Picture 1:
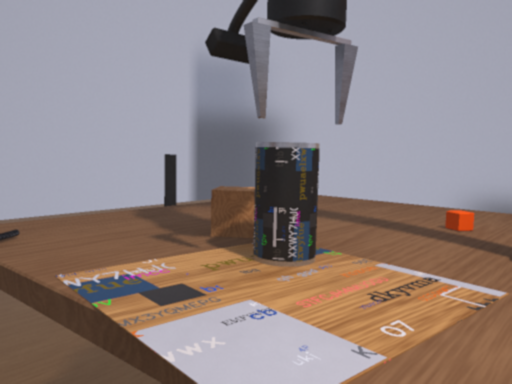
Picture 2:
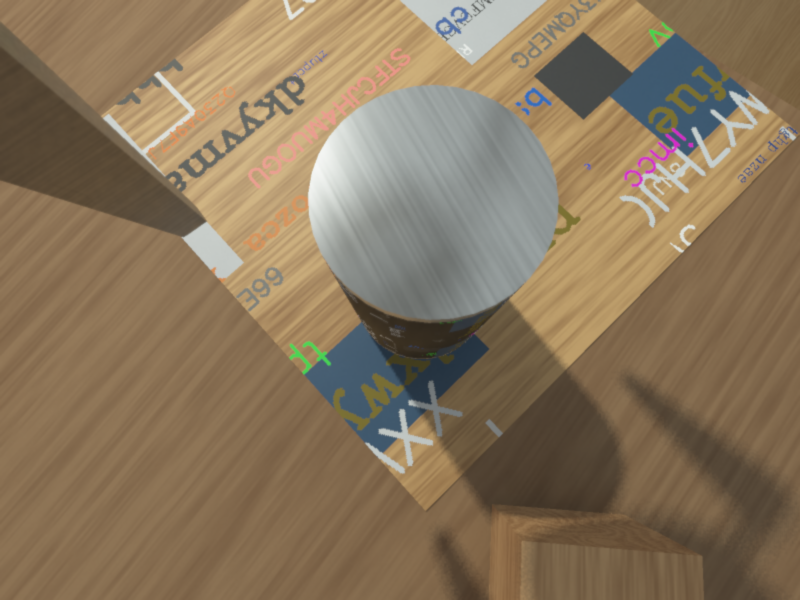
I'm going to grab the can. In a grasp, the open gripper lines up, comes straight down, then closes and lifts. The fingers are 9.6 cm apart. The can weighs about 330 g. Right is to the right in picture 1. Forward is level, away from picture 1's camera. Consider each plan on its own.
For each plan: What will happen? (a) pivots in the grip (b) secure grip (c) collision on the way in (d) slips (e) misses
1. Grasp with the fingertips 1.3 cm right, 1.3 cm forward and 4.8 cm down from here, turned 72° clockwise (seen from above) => c
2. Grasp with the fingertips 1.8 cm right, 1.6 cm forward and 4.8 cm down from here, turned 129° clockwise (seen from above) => d
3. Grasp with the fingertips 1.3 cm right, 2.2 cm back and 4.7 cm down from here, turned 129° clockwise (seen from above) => c
